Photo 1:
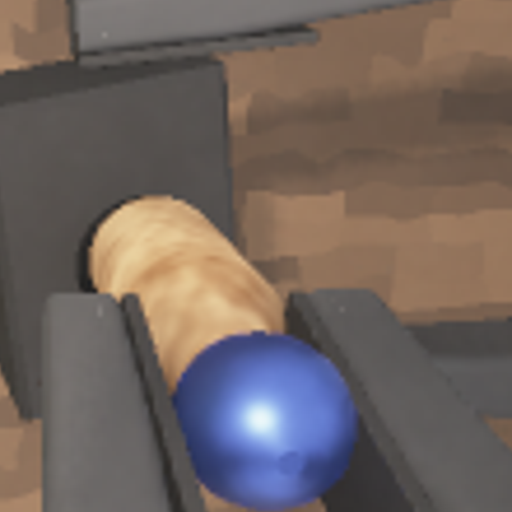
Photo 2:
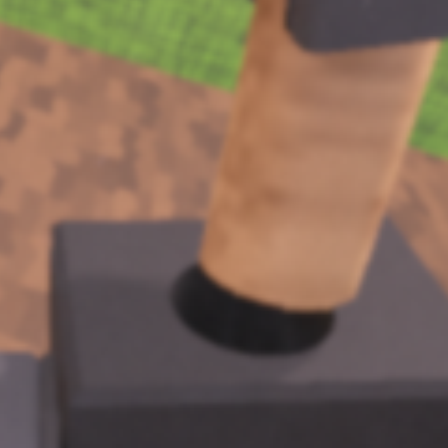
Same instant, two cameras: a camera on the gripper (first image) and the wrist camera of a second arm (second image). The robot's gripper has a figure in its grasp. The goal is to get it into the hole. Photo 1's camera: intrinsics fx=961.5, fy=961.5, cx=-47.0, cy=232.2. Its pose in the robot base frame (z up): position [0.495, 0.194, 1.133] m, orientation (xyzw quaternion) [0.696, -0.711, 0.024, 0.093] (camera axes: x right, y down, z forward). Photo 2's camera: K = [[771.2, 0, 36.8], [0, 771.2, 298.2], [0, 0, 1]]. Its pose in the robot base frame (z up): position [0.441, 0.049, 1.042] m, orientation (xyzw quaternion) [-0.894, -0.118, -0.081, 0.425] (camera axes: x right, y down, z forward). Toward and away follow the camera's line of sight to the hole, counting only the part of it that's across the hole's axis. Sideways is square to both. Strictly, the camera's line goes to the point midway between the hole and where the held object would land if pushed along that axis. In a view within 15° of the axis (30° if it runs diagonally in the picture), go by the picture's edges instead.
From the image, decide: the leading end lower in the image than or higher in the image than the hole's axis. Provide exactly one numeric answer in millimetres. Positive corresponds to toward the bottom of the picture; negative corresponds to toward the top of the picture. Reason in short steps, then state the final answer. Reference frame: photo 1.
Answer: Leading end at [153, 258], hole at [141, 259]
Gap along the axis ≈ 5.4 mm
Pushed straight in, it lands at [141, 246]
Its miss has a component of 13.0 px toward the top of the picture
Scale that way ≈ 5.63 px/mm
Offset = 13.0 / 5.63 = 2.3 mm
=> -2.3

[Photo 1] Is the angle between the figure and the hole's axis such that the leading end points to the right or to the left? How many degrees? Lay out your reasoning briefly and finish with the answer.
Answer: Leading end at [153, 258]
50 mm back along its center line: [243, 393]
If it were straight, that would be at [312, 417]
The difference has a component of 69.0 px to the left
At about 8.4 px/mm, that's 69.0 / 8.4 = 8.2 mm
Its tail end leans asin(8.2 / 50) = 9° that way, so its leading end points to the right
=> 9° right

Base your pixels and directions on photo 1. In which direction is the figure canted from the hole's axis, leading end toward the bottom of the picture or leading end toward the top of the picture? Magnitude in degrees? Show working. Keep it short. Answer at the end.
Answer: Leading end at [153, 258]
50 mm back along its center line: [243, 393]
If it were straight, that would be at [312, 417]
The difference has a component of 26.5 px toward the top of the picture
At about 7.96 px/mm, that's 26.5 / 7.96 = 3.3 mm
Its tail end leans asin(3.3 / 50) = 4° that way, so its leading end points toward the bottom of the picture
=> 4° down
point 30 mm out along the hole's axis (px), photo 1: [216, 337]
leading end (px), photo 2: [276, 272]
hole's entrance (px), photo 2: [251, 302]
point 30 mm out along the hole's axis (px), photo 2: [298, 98]
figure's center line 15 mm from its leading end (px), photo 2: [305, 166]
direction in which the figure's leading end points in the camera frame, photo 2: [-0.09, 0.87, 0.48]
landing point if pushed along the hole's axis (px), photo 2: [268, 303]
